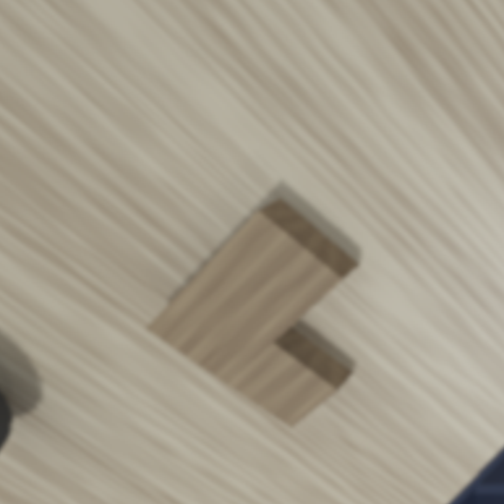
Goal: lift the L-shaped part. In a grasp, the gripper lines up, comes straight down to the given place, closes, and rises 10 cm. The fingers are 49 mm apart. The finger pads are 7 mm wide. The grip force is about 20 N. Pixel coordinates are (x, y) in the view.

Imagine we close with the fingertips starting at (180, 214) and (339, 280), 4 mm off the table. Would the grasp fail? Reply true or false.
true
